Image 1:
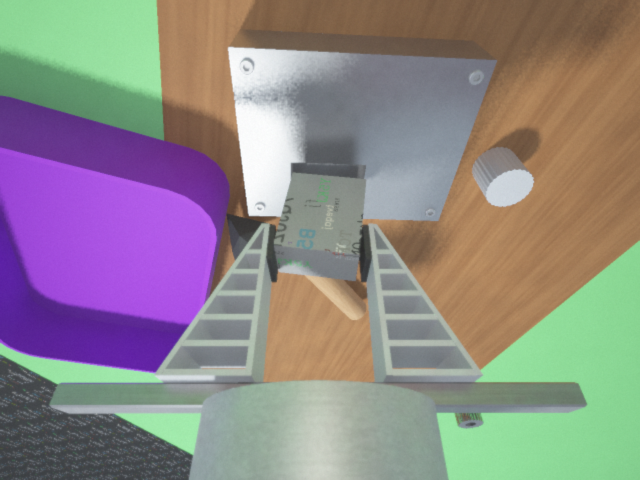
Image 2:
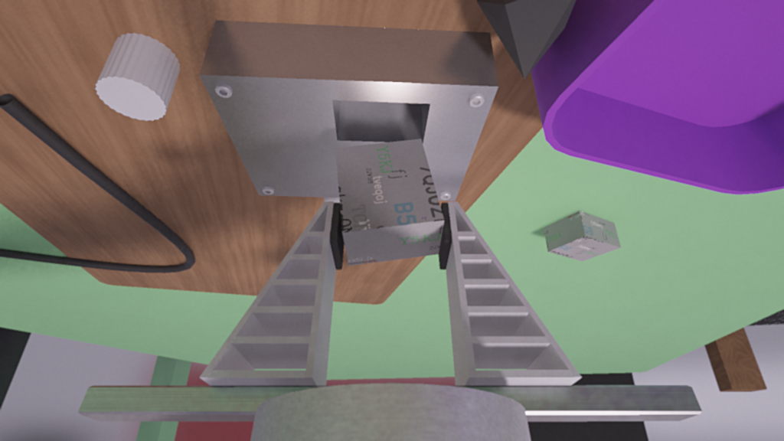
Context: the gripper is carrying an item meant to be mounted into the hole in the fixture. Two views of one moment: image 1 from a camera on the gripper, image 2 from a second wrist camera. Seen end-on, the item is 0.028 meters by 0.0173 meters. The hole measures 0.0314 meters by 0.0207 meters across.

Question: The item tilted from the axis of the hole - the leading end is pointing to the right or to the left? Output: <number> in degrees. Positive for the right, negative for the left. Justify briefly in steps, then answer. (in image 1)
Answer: Leading end at (328, 191)
30 mm back along its center line: (317, 254)
If it were straight, that would be at (331, 244)
The difference has a component of 14.1 px to the left
At about 2.95 px/mm, that's 14.1 / 2.95 = 4.8 mm
Its rear end leans asin(4.8 / 30) = 9° that way, so its leading end points to the right
Answer: +9

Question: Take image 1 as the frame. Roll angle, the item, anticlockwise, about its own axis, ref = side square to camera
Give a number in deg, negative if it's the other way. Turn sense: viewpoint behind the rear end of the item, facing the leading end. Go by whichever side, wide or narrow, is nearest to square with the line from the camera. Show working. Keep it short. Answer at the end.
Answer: Across its leading end, its midline runs from (294, 188) to (364, 195)
Square to the camera, that would run from (294, 185) to (363, 197)
So it's rolled about 6° anticlockwise
Answer: +6

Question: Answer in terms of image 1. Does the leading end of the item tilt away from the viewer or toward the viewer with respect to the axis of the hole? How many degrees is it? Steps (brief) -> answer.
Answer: Leading end at (328, 191)
30 mm back along its center line: (317, 254)
If it were straight, that would be at (331, 244)
The difference has a component of 11.2 px away from the viewer
At about 2.08 px/mm, that's 11.2 / 2.08 = 5.4 mm
Its rear end leans asin(5.4 / 30) = 10° that way, so its leading end points toward the viewer
Answer: Toward, 10 deg

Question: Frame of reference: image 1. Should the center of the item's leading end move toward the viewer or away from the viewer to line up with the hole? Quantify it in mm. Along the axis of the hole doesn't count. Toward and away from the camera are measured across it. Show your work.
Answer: Image 1: leading end at (328, 191), hole at (327, 184)
Image 2: leading end at (379, 162), hole at (380, 123)
Let g be the gap along the axis, d the offset away from image 1's camera, and s the offset to the right in image 1
s ≈ 0.6 mm
In image 1 it looks 2.8 mm out along the axis: 0.57 g + 0.82 d = 2.8
In image 2 it looks 13.0 mm out along the axis: 0.76 g - 0.64 d + 0.06 s = 13.0
Solving: g = 12.6 mm, d = -5.3 mm
Answer: Away, 5.3 mm

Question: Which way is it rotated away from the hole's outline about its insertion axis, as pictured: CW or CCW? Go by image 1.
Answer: CCW

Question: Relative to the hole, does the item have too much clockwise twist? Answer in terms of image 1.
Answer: No.
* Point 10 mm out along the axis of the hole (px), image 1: (327, 198)
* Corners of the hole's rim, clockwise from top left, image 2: (332, 99), (430, 103), (423, 143), (337, 140)
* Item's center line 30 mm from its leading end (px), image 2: (392, 233)
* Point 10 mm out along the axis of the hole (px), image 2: (380, 147)
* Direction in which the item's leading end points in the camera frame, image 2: [-0.14, -0.78, 0.60]
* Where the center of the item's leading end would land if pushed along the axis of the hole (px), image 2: (380, 133)
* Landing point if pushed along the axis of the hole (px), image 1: (328, 174)

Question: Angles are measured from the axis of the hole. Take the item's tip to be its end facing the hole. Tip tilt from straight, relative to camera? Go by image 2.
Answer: 11° away from the camera.

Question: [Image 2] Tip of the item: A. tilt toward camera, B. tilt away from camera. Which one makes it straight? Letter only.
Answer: A

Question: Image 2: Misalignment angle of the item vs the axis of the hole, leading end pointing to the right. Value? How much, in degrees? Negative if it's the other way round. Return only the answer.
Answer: -8

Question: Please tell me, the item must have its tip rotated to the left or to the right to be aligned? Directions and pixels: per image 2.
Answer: To the right.
